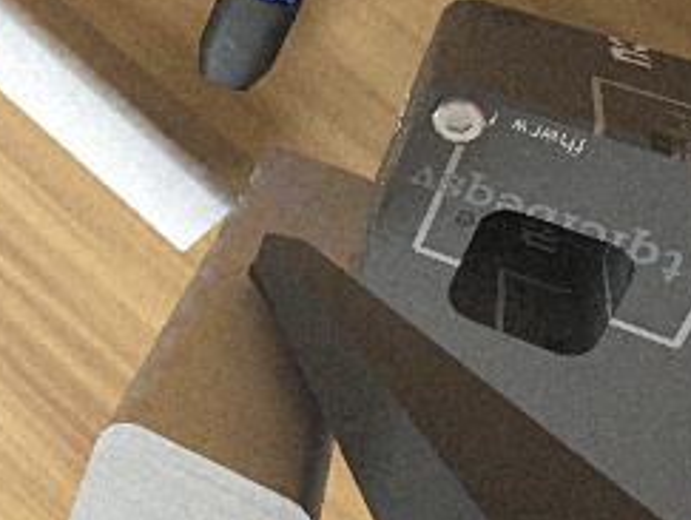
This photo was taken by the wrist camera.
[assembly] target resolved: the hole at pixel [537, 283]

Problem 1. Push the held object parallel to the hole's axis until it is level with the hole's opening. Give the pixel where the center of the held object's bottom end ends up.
(309, 203)
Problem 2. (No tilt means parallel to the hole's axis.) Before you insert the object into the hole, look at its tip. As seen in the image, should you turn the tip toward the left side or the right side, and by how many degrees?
The right side, 1.6 degrees
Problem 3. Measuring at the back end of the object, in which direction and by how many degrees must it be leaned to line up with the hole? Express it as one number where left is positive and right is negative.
+1.6°
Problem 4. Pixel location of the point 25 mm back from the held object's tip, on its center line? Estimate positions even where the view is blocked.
(287, 263)
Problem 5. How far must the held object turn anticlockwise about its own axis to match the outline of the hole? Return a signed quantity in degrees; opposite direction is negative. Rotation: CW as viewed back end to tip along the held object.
0.6
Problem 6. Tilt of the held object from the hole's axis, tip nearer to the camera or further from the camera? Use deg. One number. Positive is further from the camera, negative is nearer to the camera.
11.4
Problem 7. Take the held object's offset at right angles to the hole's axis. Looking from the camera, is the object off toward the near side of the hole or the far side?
Near side
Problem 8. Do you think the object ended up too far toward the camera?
Yes
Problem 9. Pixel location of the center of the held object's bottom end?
(305, 213)
